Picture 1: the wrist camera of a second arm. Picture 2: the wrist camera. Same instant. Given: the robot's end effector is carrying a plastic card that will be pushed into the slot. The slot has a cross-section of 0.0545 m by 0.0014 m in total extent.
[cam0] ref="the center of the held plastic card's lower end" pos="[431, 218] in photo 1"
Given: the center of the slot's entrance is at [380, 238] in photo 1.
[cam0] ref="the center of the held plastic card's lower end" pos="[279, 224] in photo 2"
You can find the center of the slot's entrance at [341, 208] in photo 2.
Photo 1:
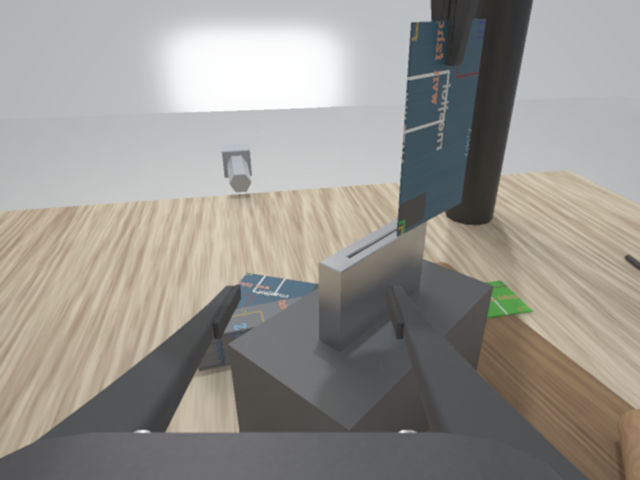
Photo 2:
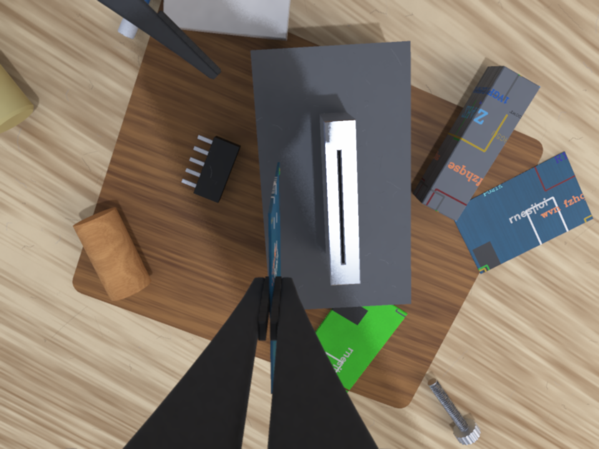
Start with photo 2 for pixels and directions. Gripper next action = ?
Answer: Twist the plastic card 3° counterclockwise, as seen from its rear end. Move the plastic card 28.3 mm right and 1.8 mm up in the image. Then push it straight in.
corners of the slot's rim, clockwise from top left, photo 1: [348, 255], [406, 222], [408, 222], [350, 256]
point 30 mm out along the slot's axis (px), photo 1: [383, 185]
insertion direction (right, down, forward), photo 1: [-0.01, 0.89, 0.46]
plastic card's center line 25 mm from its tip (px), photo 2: [277, 241]
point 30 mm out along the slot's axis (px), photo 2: [346, 226]
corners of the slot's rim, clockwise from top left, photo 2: [337, 152], [340, 152], [344, 261], [341, 262]
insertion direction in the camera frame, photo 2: [0.00, -0.27, 0.96]
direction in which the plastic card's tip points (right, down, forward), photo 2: [-0.01, -0.26, 0.97]
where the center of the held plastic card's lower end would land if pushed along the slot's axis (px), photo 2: [280, 212]
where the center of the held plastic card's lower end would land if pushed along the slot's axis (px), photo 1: [426, 255]
